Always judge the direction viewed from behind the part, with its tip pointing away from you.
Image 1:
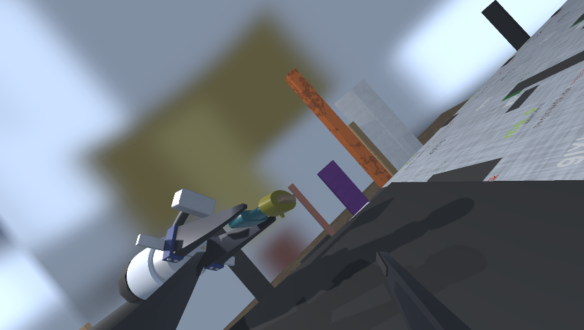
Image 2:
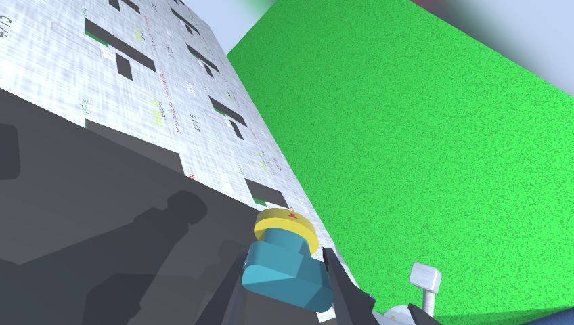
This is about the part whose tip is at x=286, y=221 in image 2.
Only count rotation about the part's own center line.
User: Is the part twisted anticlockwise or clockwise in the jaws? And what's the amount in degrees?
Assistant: Clockwise, 21°
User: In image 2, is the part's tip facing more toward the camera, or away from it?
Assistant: Away
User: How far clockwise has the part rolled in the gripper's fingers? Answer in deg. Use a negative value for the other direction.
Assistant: 21
